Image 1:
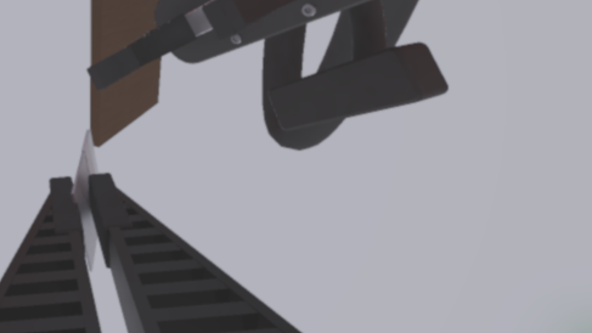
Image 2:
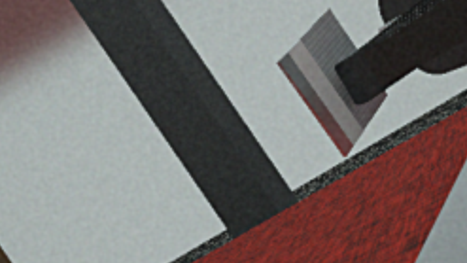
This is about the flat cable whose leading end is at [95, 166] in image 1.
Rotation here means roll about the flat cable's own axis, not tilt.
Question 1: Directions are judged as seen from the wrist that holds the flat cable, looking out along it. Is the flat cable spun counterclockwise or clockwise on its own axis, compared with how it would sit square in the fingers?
counterclockwise

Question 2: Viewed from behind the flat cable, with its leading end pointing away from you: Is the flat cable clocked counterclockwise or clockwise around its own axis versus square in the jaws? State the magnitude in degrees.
counterclockwise, 8 degrees

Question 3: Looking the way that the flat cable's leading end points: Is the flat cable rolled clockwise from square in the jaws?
no
